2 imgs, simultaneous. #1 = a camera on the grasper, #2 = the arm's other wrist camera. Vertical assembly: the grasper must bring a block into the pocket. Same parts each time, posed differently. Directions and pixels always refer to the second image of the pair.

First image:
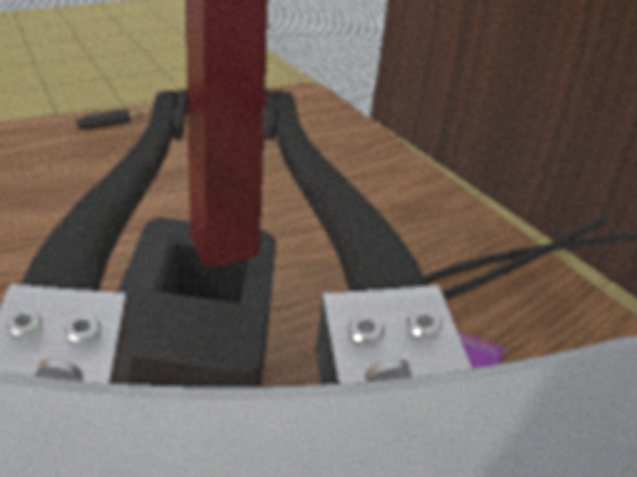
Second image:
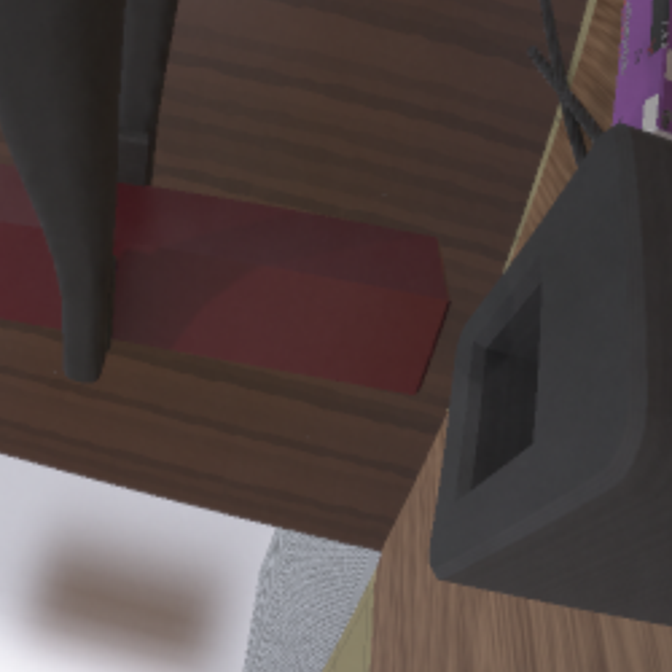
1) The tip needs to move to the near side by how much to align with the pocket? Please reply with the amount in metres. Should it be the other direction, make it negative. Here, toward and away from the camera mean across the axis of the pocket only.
-0.001
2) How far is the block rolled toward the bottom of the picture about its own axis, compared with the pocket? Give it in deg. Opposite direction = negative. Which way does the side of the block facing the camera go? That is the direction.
-27
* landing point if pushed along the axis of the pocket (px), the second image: (512, 337)

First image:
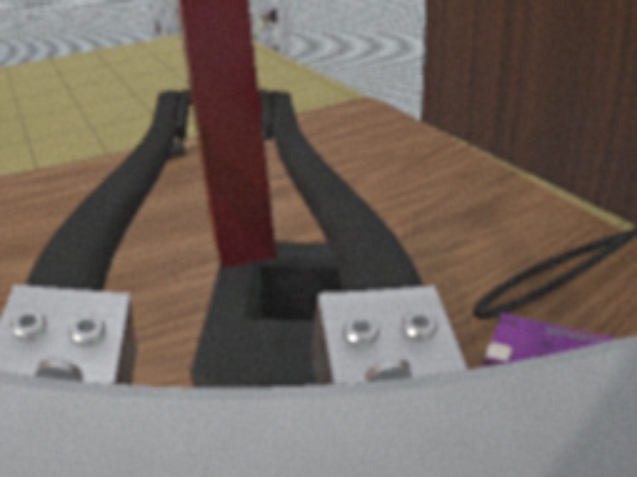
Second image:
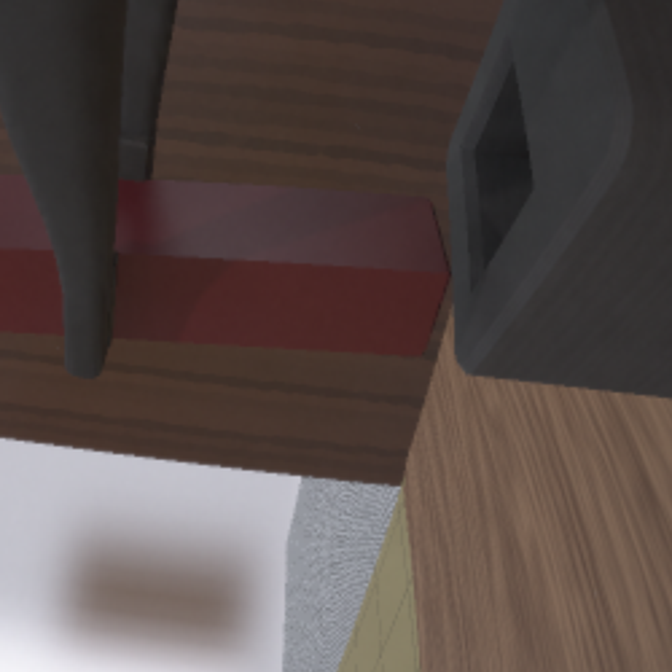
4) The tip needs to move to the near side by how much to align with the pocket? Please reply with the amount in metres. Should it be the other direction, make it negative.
-0.003
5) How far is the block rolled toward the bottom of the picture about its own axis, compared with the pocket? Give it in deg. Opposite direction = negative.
-18
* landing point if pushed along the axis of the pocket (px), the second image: (484, 284)
